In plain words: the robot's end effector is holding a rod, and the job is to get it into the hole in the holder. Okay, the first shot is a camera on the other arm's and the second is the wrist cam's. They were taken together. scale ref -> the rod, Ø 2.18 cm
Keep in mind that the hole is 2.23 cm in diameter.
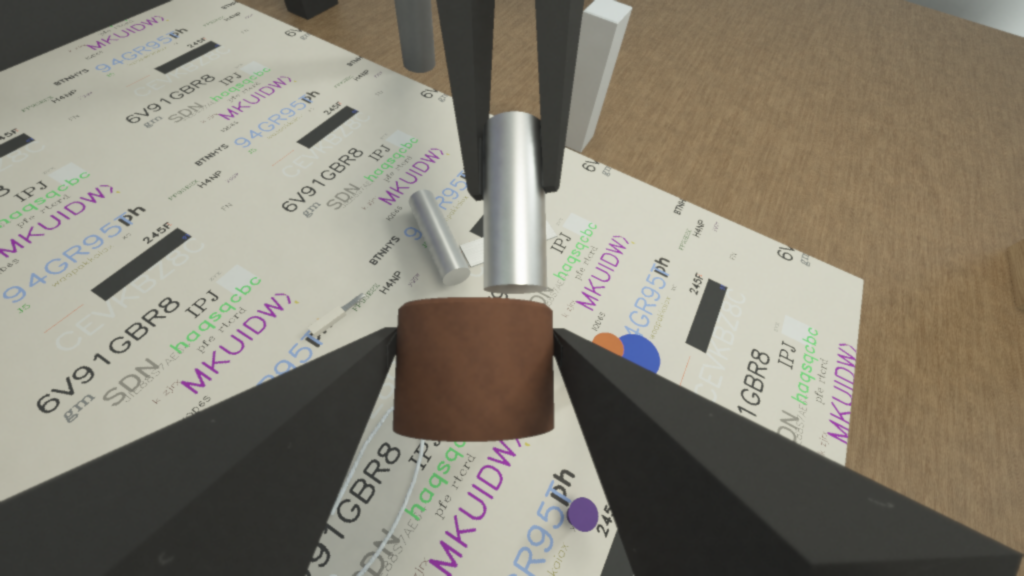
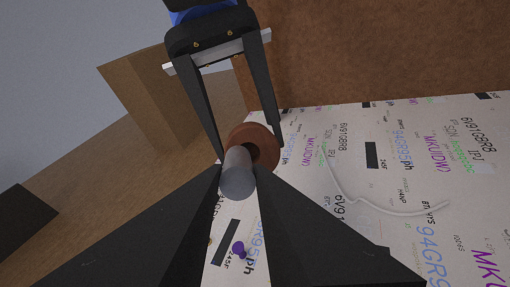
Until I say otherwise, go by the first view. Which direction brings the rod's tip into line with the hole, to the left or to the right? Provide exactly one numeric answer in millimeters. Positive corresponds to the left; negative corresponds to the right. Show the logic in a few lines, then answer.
Tip at [515, 289], hole at [488, 306]
Gap along the axis ≈ 5.8 mm
Pushed straight in, it lands at [515, 306]
Its miss has a component of 26.8 px to the right
Scale that way ≈ 2.95 px/mm
Offset = 26.8 / 2.95 = 9.1 mm
Answer: 9.1
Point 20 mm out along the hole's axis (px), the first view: [489, 249]
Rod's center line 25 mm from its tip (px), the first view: [514, 219]
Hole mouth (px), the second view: [248, 154]
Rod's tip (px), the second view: [238, 157]
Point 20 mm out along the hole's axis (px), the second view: [248, 160]
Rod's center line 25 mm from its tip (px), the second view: [237, 166]
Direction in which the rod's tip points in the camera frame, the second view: [-0.08, -0.19, 0.98]
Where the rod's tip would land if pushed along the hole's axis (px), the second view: [238, 155]
